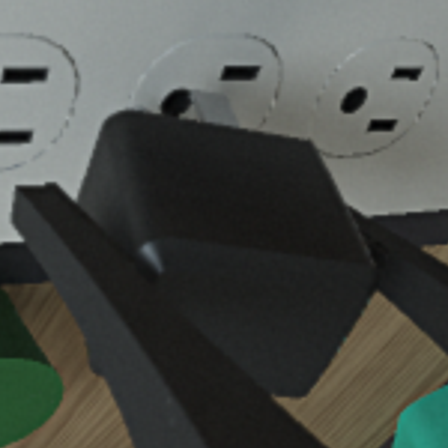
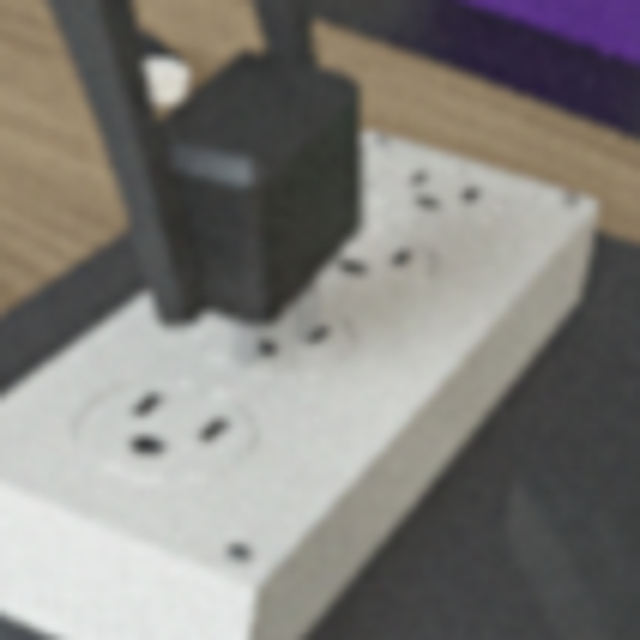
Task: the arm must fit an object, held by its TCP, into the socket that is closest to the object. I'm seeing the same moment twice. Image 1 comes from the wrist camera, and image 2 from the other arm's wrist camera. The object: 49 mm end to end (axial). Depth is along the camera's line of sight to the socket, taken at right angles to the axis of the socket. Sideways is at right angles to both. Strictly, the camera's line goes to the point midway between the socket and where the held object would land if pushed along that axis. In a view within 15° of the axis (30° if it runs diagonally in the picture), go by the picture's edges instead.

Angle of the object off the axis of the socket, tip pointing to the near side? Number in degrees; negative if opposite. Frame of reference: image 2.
-10
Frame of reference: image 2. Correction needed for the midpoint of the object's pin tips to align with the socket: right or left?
right
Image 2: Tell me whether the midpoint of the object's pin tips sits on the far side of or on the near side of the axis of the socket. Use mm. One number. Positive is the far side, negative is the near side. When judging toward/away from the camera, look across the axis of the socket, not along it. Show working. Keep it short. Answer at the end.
Image 2: tip at (264, 341), socket at (275, 334)
Image 1: tip at (168, 121), socket at (205, 102)
Let g be the gap along the axis, d the offset away from image 2's camera, and s the offset to the right in image 2
s ≈ -1.8 mm
In image 2 it looks -1.5 mm out along the axis: 0.88 g + 0.48 d = -1.5
In image 1 it looks -7.1 mm across the axis (right is positive): 0.93 d - 0.36 s = -7.1
Solving: g = 2.8 mm, d = -8.3 mm
=> -8.3
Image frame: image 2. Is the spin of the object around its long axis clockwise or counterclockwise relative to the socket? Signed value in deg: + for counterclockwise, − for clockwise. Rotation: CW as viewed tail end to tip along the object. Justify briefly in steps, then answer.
Across its tip, its midline runs from (230, 330) to (299, 352)
Matched to the socket, that would run from (229, 332) to (300, 351)
So it's rolled about 3° clockwise
=> -3
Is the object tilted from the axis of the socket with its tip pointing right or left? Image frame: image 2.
right
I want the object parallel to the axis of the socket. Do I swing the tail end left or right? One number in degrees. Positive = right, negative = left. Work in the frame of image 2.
9
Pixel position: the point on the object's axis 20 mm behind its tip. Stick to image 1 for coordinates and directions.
(195, 197)
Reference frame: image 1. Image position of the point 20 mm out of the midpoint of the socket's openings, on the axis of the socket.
(255, 183)
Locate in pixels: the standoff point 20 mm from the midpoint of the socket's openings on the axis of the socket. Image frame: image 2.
(288, 236)
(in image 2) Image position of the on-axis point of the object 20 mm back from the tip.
(257, 249)
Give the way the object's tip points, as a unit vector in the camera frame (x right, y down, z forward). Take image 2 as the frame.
[0.13, 0.74, 0.66]
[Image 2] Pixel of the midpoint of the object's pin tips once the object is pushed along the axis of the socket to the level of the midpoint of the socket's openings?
(262, 355)
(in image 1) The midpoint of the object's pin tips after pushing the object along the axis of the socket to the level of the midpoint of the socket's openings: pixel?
(161, 110)
